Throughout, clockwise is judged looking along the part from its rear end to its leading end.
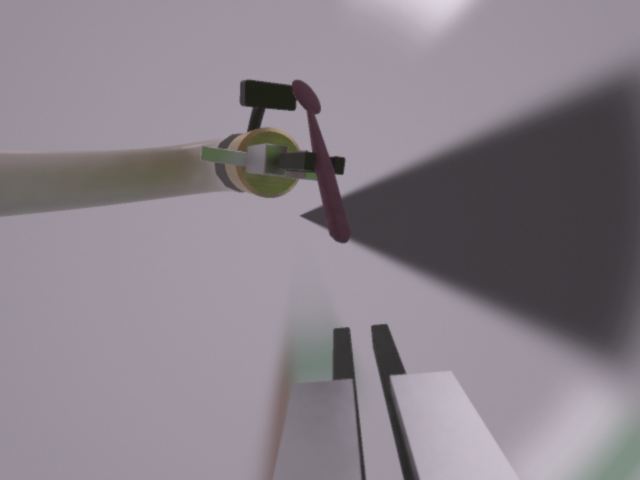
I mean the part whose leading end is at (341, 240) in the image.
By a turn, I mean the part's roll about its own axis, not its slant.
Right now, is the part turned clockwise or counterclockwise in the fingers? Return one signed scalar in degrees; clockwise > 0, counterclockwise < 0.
-16.0
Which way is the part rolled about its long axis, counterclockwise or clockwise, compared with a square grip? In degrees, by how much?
Counterclockwise, 16.0°
